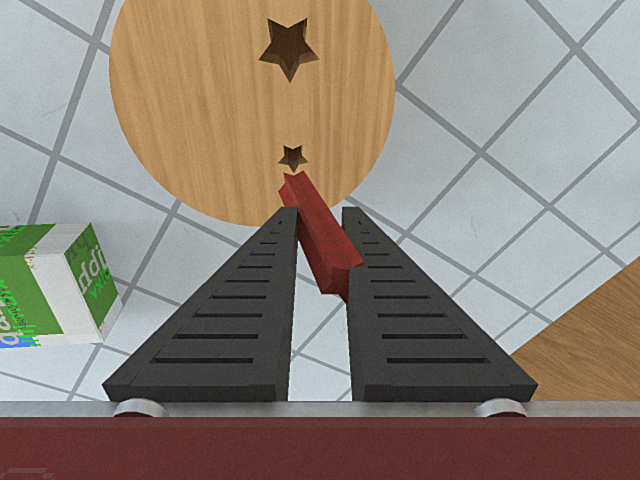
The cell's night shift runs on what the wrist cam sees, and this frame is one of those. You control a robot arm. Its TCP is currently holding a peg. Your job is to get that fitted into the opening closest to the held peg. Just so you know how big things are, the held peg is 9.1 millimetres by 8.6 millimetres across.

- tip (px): [294, 184]
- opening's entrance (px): [293, 157]
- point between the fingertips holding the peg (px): [320, 218]
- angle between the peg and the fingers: 15°
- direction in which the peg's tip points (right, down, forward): [-0.25, -0.47, 0.85]
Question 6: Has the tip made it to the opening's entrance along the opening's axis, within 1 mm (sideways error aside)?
no
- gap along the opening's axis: 12.8 mm
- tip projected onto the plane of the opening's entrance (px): [293, 167]
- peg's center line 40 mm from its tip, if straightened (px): [297, 274]
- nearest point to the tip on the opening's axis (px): [293, 174]
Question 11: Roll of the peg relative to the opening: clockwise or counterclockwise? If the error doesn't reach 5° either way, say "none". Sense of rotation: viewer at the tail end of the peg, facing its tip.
none
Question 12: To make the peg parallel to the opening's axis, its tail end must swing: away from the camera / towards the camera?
away
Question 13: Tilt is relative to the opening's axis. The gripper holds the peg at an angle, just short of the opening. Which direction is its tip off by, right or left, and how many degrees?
Left, 10 degrees
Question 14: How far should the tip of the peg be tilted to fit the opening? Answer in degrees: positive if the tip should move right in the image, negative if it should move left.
+10°
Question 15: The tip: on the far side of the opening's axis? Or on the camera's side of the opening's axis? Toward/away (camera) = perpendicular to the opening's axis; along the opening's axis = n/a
far side
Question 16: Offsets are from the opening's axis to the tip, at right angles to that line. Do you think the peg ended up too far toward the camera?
No
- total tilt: 11°
